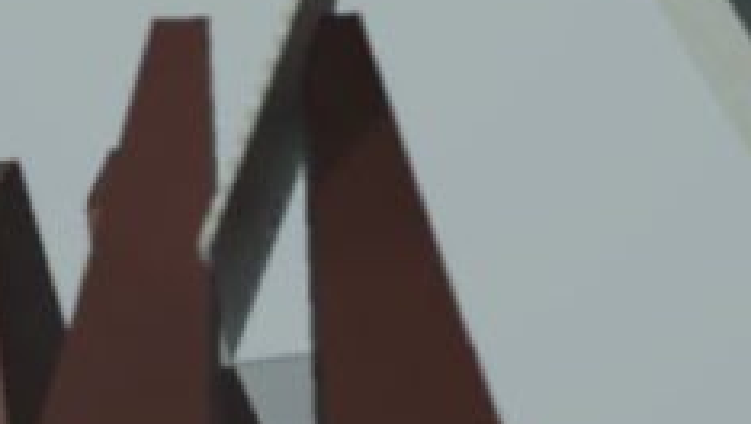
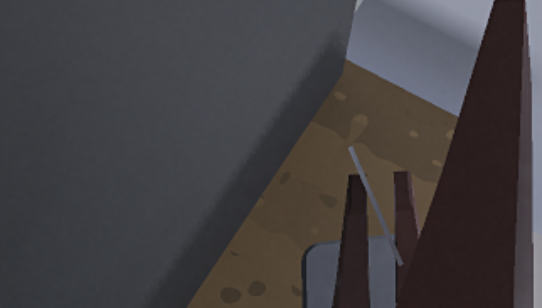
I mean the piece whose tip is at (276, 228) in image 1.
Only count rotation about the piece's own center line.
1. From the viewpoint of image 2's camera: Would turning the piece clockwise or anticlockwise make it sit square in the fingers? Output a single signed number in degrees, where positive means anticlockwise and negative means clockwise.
-22
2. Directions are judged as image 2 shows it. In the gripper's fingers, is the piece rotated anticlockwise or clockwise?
Anticlockwise
